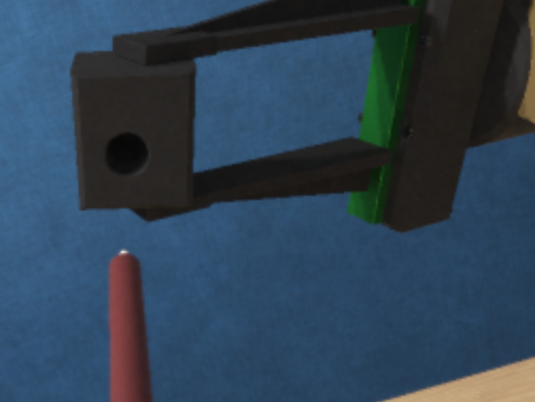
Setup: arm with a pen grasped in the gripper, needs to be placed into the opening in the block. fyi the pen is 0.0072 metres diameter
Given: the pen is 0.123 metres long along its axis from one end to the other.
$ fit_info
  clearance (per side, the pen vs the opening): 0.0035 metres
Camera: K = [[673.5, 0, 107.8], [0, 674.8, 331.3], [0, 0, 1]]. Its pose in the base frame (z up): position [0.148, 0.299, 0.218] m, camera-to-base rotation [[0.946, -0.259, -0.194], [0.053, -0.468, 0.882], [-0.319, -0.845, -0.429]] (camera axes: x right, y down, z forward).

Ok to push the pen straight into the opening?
Yes. It's lined up and straight, so guide it straight in.
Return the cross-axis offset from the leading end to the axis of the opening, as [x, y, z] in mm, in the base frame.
[1.1, -0.1, 0.8]
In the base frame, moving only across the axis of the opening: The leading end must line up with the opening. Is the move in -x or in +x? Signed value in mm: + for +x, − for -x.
1.1
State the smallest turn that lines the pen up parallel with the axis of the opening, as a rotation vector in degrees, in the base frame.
[1, 0, -2]
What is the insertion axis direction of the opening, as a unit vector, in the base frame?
[0.00, 1.00, 0.09]
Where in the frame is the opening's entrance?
(127, 155)
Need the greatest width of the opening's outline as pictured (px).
43
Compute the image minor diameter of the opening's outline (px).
42
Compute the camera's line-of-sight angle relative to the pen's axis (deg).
25
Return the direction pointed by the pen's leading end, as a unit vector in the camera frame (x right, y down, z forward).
[0.00, -0.52, 0.85]
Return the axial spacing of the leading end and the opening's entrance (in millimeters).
67.9
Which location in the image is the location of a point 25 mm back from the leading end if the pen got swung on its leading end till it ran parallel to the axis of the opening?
(124, 302)
